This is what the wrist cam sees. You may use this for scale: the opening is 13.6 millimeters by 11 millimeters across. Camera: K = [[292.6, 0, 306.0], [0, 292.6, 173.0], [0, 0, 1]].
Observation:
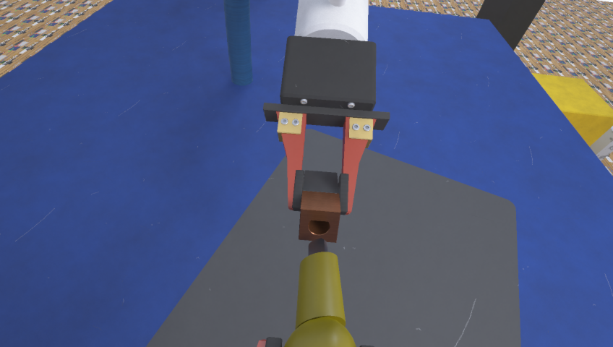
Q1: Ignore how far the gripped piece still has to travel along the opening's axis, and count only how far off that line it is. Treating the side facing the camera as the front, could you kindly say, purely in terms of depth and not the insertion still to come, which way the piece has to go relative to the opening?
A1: Toward the front
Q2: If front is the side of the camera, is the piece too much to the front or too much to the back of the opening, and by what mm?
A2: Too much to the back, 5.8 mm.
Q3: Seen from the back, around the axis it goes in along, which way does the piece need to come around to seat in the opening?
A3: Clockwise
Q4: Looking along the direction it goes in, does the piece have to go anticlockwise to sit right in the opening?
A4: No
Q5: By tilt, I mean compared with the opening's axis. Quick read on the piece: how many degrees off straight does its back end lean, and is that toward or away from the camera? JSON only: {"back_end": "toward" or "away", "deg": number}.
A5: {"back_end": "toward", "deg": 8}
